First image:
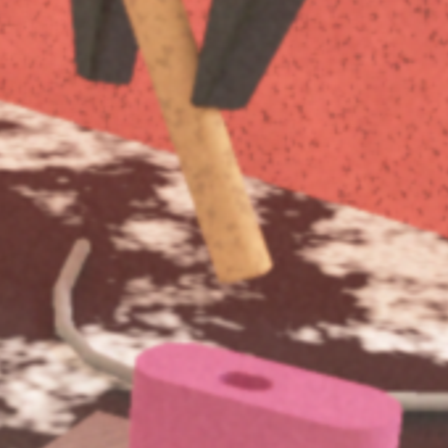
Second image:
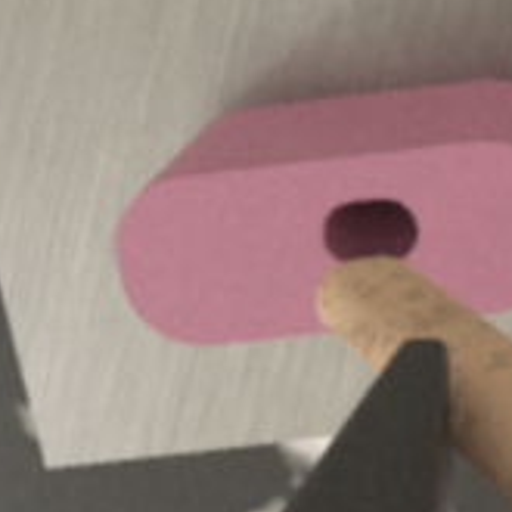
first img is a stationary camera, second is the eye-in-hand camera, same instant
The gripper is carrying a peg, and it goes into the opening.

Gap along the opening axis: 23.5 mm

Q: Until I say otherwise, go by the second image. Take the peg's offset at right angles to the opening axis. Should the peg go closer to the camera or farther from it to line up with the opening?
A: Farther

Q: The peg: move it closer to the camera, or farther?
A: Farther
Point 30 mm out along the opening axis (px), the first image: (257, 249)
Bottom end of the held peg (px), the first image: (246, 276)
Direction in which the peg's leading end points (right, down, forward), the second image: [-0.44, -0.23, 0.87]
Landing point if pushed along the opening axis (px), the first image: (236, 378)
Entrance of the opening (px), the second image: (370, 233)

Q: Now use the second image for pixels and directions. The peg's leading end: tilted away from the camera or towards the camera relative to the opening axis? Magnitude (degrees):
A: 11° away

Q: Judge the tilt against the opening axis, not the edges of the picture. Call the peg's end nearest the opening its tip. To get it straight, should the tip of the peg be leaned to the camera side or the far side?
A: Lean it 11° to the camera side.
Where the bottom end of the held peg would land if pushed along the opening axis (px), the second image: (384, 230)
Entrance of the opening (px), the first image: (245, 380)
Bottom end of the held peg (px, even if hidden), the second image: (364, 293)
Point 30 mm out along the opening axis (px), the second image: (341, 316)
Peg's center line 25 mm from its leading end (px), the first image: (208, 164)

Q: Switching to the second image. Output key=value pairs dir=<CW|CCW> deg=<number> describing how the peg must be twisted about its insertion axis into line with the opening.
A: dir=CCW deg=7

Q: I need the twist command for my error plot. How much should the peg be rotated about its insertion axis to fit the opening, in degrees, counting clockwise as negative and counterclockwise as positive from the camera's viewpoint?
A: 7°
